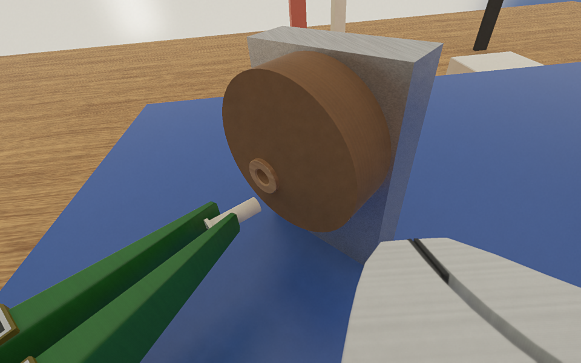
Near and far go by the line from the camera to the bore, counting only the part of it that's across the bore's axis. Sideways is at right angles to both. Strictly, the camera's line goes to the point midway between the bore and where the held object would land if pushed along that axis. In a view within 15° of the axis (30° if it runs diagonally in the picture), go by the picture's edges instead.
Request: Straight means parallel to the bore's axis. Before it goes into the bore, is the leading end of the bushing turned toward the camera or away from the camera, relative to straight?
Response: toward
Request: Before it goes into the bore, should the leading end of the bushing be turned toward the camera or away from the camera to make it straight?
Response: away
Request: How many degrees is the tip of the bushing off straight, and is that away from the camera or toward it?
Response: 8.7°, toward the camera
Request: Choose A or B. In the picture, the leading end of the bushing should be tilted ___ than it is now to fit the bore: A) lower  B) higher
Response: B
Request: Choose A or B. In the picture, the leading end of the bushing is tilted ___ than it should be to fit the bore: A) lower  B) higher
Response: A
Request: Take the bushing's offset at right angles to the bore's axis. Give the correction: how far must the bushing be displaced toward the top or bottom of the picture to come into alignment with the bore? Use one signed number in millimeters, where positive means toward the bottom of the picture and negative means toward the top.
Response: -11 mm
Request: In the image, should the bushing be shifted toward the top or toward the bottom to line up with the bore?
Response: Toward the top
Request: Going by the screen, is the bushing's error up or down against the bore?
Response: The error is down on the screen.
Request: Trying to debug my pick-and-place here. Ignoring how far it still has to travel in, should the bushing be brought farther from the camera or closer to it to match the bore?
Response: Closer
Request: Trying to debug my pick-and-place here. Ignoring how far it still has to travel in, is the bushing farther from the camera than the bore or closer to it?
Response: Farther
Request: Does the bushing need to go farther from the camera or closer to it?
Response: Closer to the camera, by 10 mm.
